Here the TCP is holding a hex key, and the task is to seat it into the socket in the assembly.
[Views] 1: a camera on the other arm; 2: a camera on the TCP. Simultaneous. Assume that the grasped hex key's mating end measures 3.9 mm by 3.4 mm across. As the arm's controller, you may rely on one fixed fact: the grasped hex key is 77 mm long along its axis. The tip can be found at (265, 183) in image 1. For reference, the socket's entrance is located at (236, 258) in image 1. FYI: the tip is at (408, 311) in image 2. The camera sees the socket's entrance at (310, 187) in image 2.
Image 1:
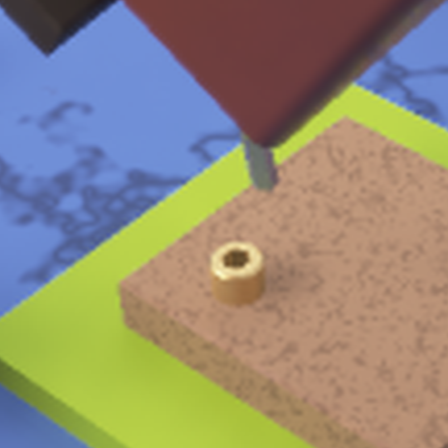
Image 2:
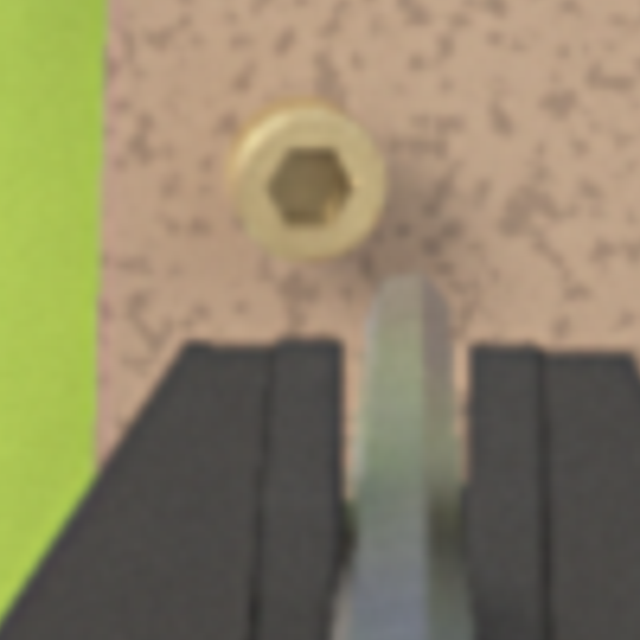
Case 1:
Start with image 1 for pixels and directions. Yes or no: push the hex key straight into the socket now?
No. Swing the hex key's back end 6.6 deg right and 3.3 deg away from the camera, pivoting on its tip. Turn it 12.4 deg clockwise, as seen from its back end. Shift the hex key 5 mm left. Then push it straight in.
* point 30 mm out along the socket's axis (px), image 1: (220, 91)
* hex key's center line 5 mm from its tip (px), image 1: (259, 157)
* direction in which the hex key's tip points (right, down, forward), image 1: [0.16, 0.67, 0.72]
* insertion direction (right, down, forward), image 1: [0.05, 0.73, 0.68]
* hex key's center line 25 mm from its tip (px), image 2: (406, 408)
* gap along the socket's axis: 14 mm
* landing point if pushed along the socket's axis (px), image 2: (375, 259)
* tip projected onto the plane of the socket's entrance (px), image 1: (271, 257)
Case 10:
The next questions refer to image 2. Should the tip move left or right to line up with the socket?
left
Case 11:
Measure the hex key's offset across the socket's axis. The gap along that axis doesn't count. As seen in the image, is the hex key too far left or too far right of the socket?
Too far right
